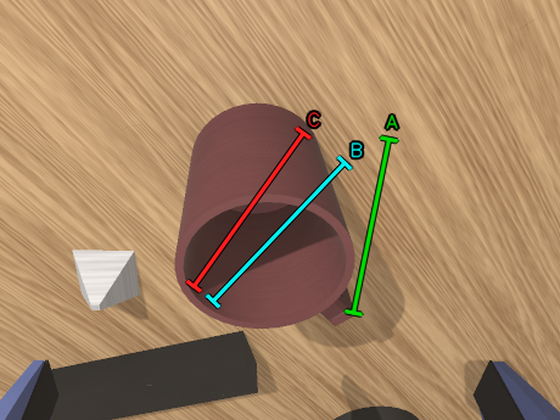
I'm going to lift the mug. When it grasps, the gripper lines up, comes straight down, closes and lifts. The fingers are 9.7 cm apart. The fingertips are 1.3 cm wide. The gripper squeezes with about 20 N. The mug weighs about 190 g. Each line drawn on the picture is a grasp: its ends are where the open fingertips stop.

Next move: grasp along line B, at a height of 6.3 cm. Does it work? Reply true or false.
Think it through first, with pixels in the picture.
Open fingertips: (213, 301) and (344, 162)
Way in: clear.
The fingers overlap it by 2.1 cm from their tips.
Width at the pads: 7.2 cm
Once gripped, the pads press on it head-on.
Weight: about 190 g
Center of mass: (266, 207), 0.0 cm horizontally from the middle of where it's gripped
The pads can hold that.
Answer: true
